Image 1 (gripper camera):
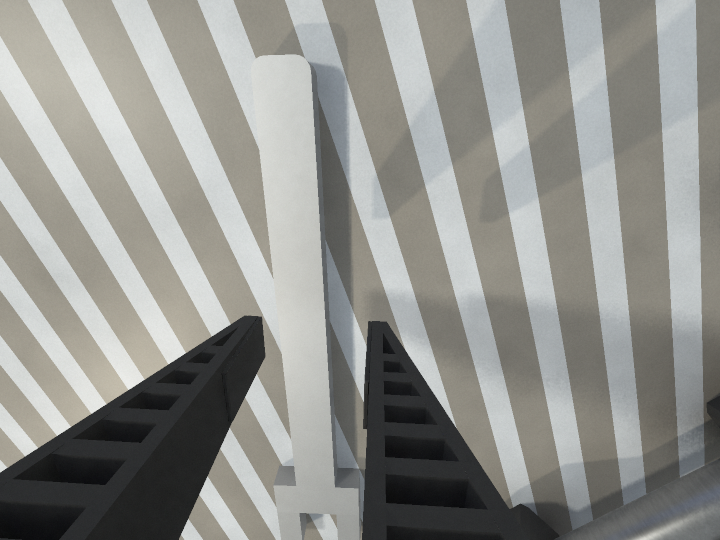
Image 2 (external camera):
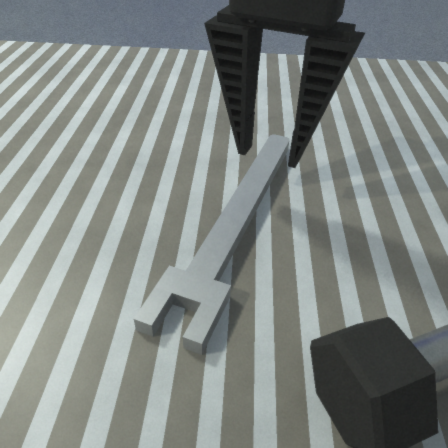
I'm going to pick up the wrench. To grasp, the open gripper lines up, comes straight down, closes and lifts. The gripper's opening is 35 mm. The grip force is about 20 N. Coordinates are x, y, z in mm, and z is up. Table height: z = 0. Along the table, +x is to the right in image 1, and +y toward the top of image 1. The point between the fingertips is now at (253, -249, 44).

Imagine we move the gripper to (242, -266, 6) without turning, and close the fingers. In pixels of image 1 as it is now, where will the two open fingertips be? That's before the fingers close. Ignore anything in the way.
(267, 324) and (344, 327)

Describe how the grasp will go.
It's held firmly, and lifts cleanly.
